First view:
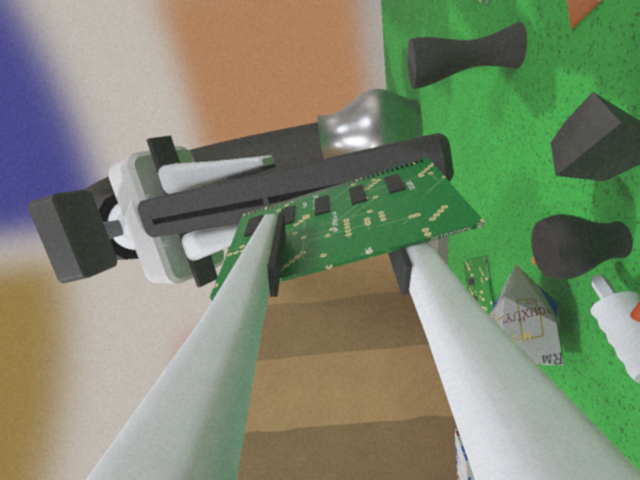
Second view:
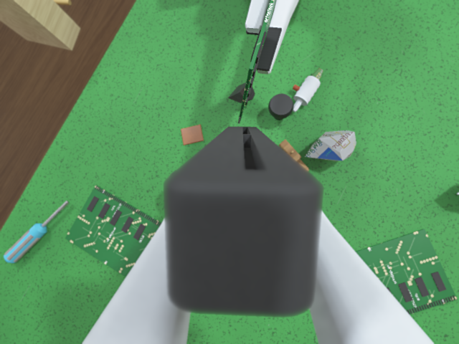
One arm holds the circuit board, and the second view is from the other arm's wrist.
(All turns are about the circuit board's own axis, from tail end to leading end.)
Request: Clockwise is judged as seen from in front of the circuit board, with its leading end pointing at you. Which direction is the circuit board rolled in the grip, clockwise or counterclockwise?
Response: clockwise
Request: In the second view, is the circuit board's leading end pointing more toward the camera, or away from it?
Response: toward
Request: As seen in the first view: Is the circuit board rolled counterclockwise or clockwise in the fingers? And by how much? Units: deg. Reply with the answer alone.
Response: counterclockwise, 17°
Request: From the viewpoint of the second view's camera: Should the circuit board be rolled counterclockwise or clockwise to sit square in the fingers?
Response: counterclockwise
